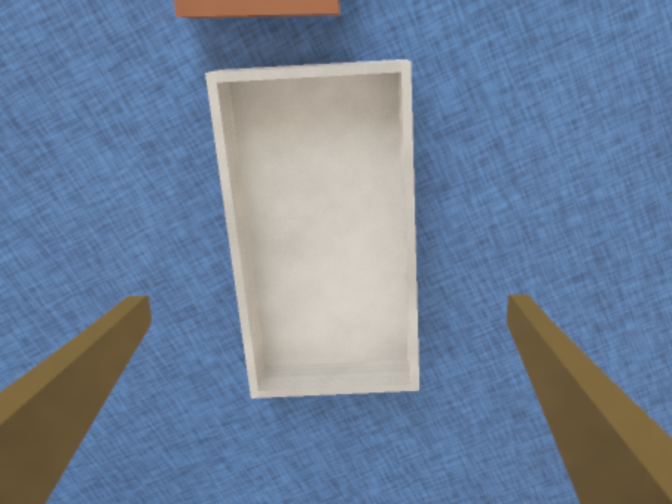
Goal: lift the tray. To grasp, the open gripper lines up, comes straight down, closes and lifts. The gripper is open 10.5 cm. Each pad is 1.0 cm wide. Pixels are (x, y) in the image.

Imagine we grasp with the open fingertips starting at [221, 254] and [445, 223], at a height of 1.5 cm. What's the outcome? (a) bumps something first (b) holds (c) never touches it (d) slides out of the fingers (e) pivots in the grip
b
